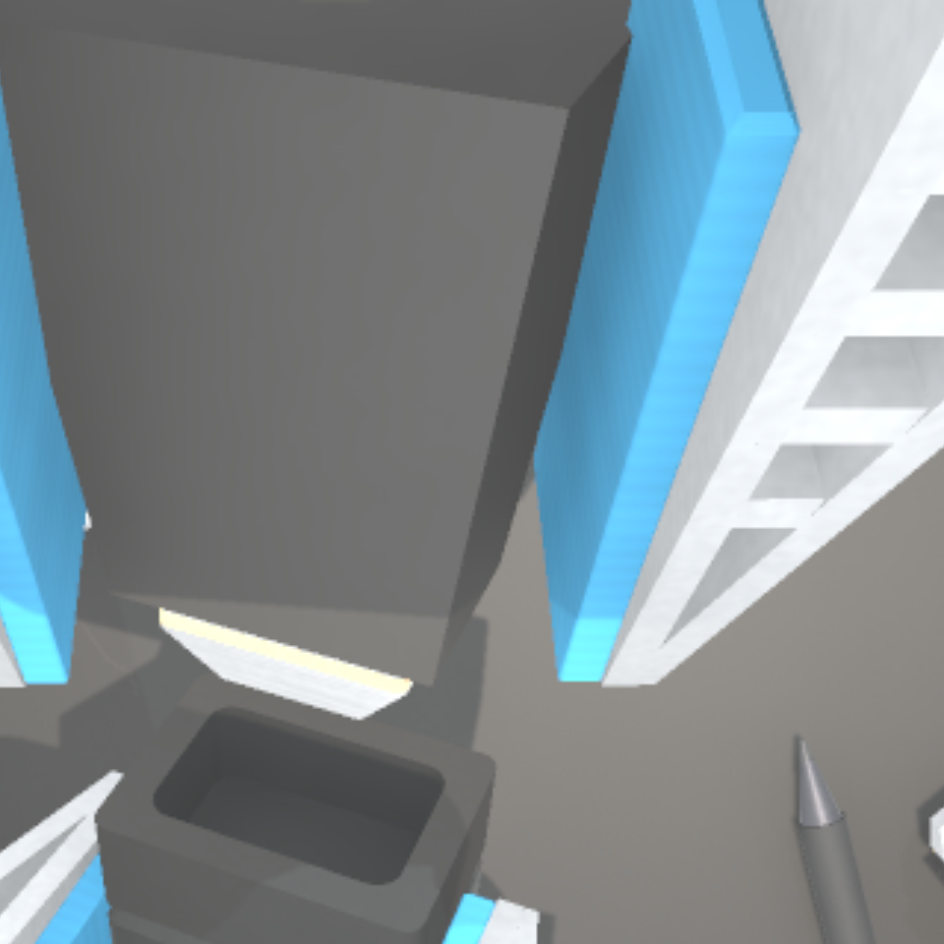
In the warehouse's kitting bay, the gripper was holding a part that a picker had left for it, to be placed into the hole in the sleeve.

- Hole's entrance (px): [300, 789]
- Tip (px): [307, 669]
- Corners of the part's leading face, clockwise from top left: [257, 622], [397, 663], [362, 720], [217, 676]
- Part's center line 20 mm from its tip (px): [312, 374]
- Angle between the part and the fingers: 18°
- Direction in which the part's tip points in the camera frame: [-0.02, 0.75, 0.67]
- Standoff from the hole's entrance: 10.7 mm
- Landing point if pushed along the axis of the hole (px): [306, 791]
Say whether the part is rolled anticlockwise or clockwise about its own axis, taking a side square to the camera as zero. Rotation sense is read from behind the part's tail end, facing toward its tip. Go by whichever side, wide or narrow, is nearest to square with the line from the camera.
Clockwise
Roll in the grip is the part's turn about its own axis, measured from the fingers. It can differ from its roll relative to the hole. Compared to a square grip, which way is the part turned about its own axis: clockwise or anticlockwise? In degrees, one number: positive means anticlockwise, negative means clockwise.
-23
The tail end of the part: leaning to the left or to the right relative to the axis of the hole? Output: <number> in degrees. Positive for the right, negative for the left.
0
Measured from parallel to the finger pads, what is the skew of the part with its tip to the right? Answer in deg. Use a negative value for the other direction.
-1
